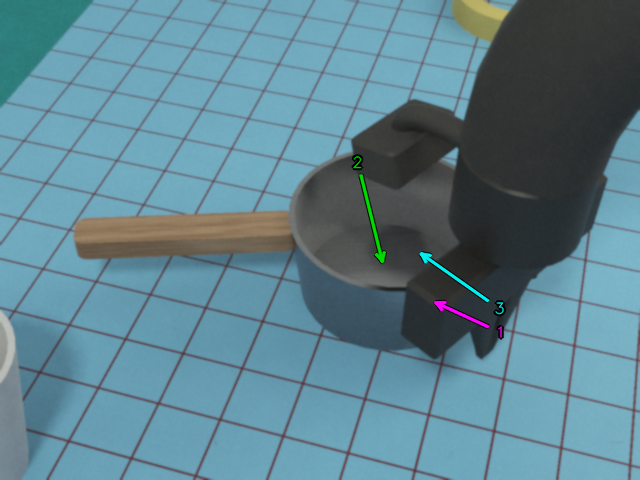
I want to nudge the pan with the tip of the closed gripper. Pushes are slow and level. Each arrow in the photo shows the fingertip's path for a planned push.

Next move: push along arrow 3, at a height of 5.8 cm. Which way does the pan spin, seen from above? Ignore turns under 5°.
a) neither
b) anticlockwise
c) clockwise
a
